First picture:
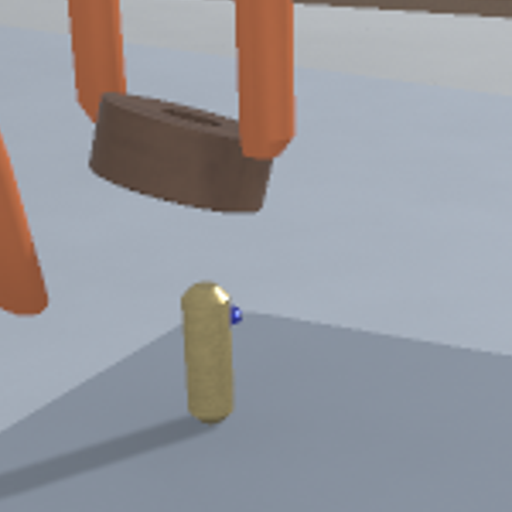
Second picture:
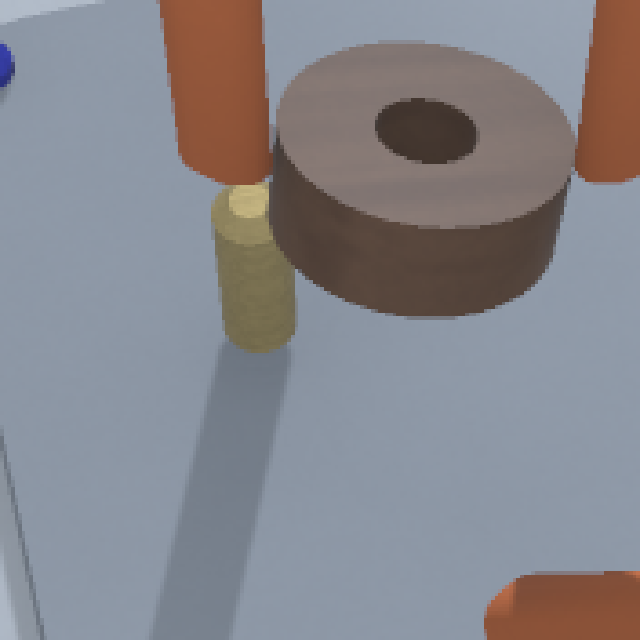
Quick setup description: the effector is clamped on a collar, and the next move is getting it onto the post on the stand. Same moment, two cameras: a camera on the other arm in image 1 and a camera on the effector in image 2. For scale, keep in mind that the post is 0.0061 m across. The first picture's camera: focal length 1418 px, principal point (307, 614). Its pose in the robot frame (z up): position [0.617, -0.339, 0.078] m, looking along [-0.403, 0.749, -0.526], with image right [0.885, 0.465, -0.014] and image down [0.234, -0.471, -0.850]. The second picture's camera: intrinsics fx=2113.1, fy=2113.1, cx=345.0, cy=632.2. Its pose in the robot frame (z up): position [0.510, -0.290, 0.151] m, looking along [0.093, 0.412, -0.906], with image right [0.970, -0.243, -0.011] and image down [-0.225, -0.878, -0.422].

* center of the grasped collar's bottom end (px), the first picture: (175, 188)
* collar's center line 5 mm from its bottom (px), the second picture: (421, 162)

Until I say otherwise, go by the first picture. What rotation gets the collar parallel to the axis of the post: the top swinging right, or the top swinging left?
left

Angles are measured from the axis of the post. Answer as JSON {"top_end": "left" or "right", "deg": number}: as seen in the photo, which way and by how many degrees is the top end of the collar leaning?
{"top_end": "right", "deg": 15}
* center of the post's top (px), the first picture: (204, 285)

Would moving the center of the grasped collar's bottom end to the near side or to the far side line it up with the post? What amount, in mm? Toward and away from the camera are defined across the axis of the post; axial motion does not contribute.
18.5 mm to the far side

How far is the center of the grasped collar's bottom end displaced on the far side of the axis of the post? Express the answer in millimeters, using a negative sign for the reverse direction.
-18.5
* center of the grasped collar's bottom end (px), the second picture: (411, 224)
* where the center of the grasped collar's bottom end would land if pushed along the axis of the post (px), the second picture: (407, 365)
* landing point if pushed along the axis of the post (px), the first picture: (185, 340)
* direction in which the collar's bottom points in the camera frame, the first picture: [-0.24, 0.88, 0.41]
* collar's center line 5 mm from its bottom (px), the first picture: (185, 140)
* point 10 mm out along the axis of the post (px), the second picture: (242, 114)

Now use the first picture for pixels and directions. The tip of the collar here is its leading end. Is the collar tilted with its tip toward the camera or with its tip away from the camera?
It's tilted 6° with its tip toward the camera.

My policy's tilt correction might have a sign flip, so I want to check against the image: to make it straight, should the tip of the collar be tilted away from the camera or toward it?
The tip should be tilted away from the camera.
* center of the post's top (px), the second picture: (249, 200)
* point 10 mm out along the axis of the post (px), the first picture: (200, 205)

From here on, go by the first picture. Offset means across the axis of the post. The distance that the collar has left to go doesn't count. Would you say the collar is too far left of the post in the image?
Yes

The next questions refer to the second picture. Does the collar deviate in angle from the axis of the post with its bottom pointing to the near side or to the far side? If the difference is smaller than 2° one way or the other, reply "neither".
near side

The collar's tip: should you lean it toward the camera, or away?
away
